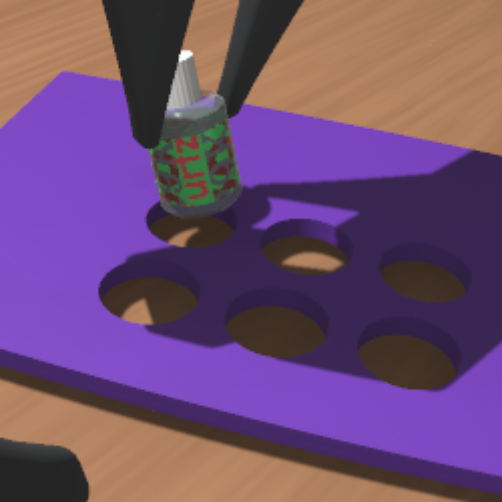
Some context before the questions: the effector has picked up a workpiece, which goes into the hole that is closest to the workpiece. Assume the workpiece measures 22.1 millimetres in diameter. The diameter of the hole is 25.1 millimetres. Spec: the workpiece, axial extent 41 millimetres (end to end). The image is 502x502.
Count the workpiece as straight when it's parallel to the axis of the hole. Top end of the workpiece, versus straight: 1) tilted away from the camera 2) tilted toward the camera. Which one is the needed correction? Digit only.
2
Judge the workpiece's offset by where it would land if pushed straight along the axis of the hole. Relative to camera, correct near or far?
Near
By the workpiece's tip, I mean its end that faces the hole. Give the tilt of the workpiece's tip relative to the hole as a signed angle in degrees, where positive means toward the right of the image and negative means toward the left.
+13.8°
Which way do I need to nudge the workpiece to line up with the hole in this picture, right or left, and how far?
Left, 3 mm
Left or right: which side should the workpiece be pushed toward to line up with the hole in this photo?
left
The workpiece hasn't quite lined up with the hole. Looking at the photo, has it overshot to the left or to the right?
It has overshot to the right.
